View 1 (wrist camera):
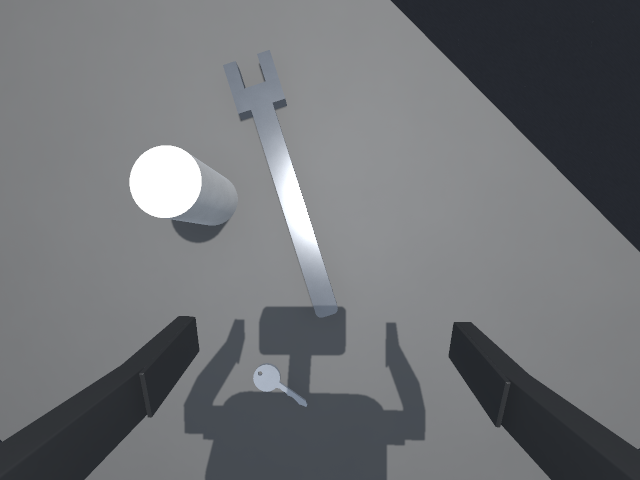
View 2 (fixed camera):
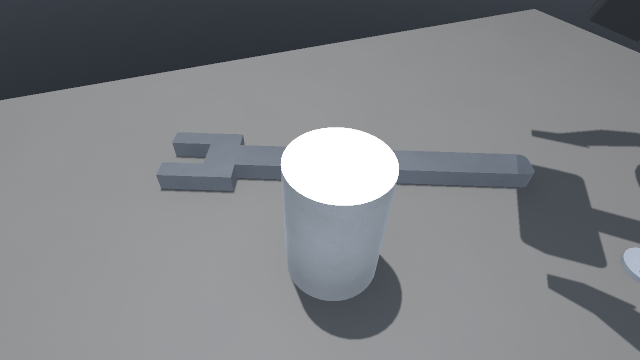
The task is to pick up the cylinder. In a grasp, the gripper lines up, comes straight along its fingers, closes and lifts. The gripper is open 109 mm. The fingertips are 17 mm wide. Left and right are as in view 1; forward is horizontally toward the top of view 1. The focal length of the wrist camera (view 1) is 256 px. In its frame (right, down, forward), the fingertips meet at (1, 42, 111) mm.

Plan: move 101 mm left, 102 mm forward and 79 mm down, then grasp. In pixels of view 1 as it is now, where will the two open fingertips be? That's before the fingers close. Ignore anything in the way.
(118, 161) and (262, 162)

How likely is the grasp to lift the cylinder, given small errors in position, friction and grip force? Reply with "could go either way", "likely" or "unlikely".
likely

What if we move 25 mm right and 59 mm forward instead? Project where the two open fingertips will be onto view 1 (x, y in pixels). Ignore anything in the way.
(255, 198) and (508, 201)

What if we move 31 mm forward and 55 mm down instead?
(239, 257) and (408, 259)

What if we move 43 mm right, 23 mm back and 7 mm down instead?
(298, 380) and (540, 387)

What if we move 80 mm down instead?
(250, 296) and (397, 299)

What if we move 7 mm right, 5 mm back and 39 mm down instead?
(241, 319) and (429, 323)

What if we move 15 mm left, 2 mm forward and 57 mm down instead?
(218, 300) and (384, 303)

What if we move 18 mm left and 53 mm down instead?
(210, 304) and (381, 308)
